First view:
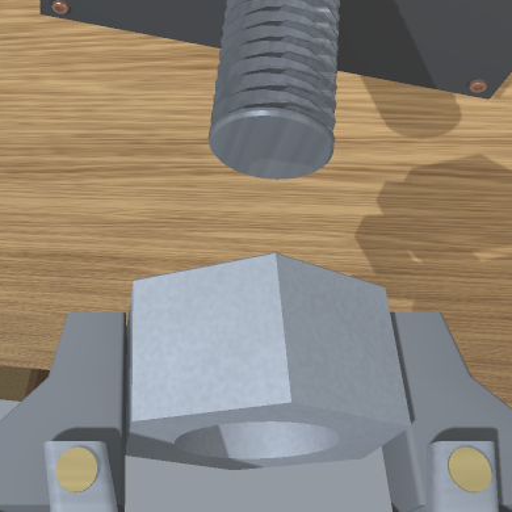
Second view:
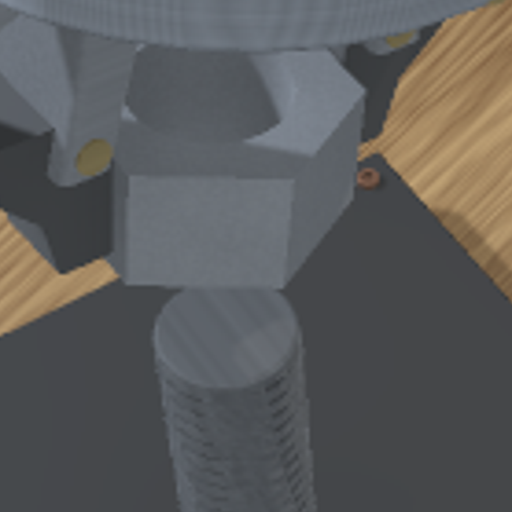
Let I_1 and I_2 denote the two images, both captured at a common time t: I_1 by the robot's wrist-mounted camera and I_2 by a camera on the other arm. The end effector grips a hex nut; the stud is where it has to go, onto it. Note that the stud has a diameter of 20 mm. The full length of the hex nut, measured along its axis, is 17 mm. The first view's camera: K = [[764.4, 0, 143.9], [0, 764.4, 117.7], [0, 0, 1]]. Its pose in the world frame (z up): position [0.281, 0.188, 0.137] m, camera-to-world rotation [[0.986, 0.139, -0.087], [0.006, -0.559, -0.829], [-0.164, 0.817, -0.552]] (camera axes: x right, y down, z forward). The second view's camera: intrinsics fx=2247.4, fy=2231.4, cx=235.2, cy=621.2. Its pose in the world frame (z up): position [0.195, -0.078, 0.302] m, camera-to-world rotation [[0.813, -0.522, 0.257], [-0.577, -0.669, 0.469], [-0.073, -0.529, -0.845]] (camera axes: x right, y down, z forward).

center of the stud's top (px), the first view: x=270, y=149
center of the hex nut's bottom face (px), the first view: x=247, y=308
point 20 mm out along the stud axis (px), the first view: x=259, y=269
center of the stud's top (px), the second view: x=226, y=328
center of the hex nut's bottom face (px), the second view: x=201, y=197
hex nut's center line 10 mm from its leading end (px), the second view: x=205, y=133
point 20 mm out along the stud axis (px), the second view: x=213, y=226
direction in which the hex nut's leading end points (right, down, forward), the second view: [-0.05, 0.62, 0.79]
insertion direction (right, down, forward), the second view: [0.07, 0.53, 0.85]
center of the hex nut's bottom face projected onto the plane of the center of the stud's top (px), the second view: x=218, y=333
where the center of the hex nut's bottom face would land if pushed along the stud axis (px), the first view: x=262, y=148
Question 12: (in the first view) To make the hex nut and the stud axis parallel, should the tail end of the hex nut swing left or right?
left
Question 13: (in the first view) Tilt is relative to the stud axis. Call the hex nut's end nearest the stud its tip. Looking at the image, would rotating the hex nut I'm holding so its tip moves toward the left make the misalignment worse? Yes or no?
Yes
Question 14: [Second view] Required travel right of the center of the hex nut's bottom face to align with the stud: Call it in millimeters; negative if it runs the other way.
1
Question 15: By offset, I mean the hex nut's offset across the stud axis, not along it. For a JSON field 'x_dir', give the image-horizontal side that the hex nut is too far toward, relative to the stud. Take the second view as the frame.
left
